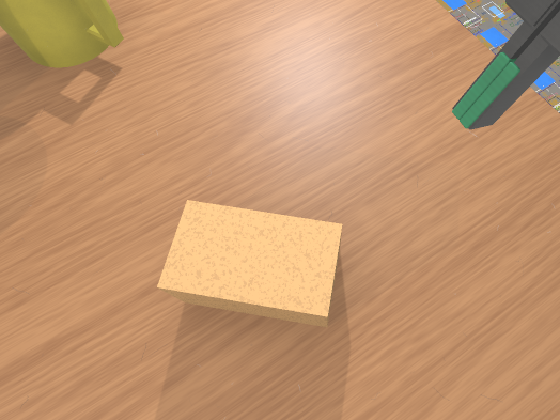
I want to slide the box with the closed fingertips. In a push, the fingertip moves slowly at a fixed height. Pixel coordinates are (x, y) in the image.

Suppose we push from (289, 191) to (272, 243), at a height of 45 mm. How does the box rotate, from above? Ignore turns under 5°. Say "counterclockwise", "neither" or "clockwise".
clockwise
